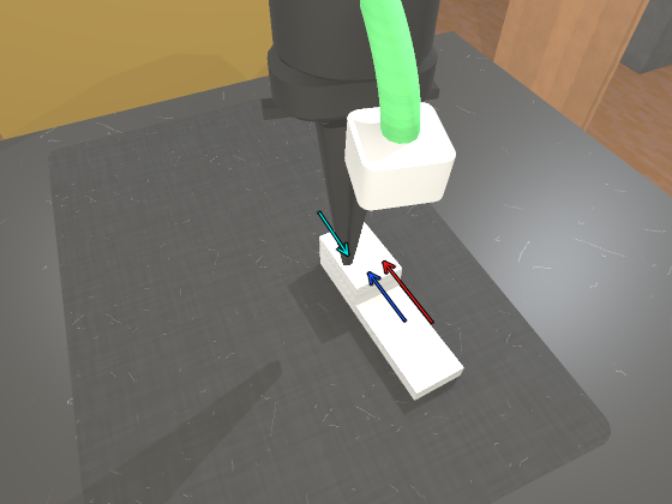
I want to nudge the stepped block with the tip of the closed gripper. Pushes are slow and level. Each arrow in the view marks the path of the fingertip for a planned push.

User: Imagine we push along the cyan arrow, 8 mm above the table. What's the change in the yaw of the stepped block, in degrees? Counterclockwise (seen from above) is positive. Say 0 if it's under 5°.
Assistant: 0
